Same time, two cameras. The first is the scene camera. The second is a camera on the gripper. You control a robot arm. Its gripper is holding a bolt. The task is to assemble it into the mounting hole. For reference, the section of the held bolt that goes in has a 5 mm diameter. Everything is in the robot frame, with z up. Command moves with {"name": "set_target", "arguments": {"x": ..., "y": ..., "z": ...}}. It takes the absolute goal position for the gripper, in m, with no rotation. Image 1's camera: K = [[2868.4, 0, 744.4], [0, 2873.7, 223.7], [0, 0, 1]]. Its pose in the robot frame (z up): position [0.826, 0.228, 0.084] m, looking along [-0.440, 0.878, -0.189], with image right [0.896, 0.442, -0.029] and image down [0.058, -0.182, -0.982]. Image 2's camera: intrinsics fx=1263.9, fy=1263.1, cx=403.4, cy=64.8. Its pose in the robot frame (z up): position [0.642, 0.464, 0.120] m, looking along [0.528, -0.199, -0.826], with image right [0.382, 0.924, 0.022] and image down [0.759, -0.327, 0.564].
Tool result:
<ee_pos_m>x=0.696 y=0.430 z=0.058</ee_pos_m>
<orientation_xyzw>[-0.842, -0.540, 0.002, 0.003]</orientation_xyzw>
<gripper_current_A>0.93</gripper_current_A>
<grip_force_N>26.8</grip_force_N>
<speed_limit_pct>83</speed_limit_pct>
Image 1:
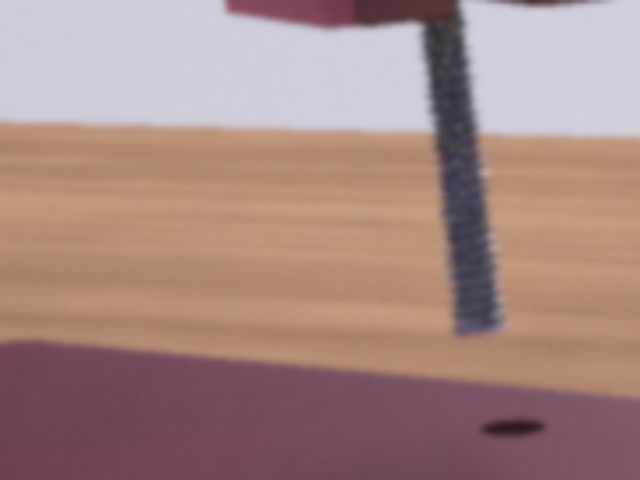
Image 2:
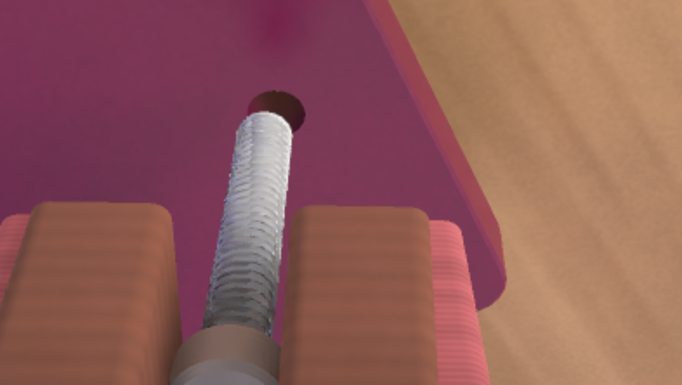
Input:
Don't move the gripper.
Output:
{"name": "set_target", "arguments": {"x": 0.696, "y": 0.430, "z": 0.058}}
